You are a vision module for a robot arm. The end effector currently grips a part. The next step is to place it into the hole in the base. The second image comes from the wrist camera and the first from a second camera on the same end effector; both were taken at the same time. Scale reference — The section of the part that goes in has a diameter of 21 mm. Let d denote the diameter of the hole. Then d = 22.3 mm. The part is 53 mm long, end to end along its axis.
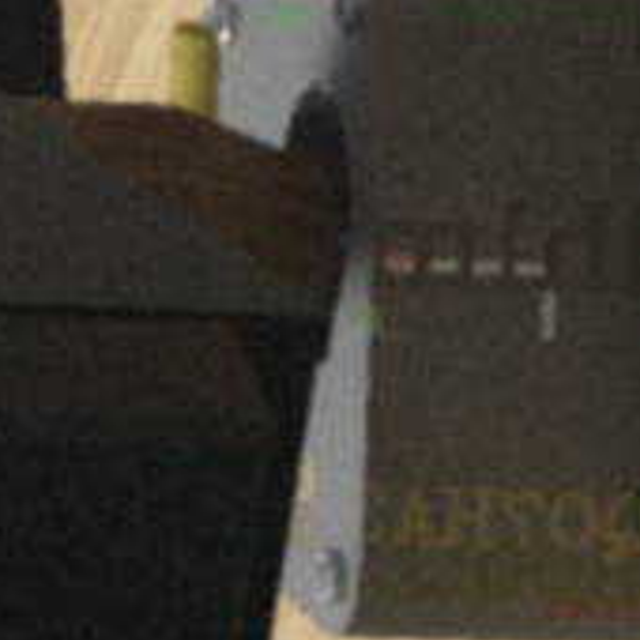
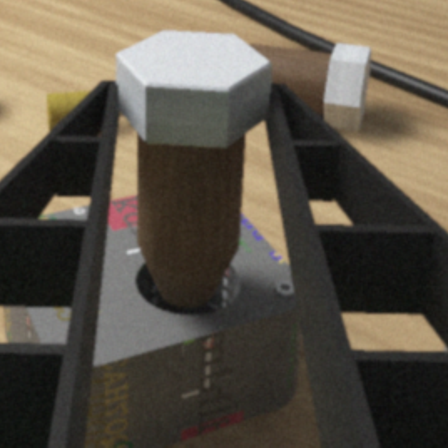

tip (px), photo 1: [318, 232]
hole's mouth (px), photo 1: [311, 212]
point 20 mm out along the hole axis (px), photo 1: [79, 203]
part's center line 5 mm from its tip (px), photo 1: [259, 230]
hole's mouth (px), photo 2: [187, 280]
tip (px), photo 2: [186, 289]
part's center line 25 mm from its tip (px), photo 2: [189, 187]
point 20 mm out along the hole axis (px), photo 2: [190, 200]
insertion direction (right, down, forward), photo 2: [-0.01, 0.92, 0.39]
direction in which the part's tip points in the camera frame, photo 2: [-0.01, 0.92, 0.39]
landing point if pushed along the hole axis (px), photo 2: [186, 290]
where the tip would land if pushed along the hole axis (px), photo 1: [320, 232]

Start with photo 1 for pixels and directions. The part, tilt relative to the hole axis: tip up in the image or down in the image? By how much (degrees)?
0 degrees

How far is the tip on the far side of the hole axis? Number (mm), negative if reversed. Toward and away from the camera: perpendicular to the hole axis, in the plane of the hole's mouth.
-2.8

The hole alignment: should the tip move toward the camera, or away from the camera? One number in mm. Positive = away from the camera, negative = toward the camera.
+2.8

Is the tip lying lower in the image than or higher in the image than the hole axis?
lower

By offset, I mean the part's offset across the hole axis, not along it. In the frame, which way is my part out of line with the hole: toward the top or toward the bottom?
bottom

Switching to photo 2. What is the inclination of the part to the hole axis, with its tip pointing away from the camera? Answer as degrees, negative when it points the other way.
0
